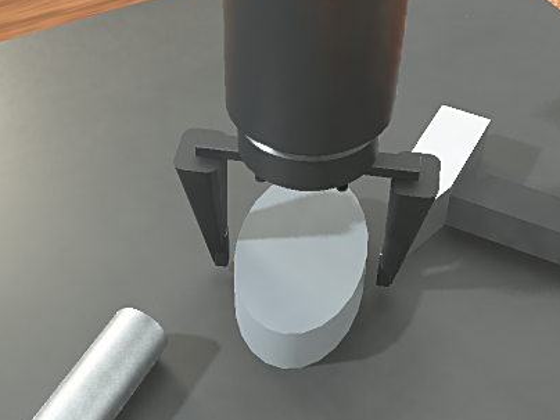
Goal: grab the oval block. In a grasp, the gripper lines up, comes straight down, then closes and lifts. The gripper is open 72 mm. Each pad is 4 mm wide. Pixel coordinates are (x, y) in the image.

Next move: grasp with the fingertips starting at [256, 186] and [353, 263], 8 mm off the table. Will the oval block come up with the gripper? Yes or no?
No
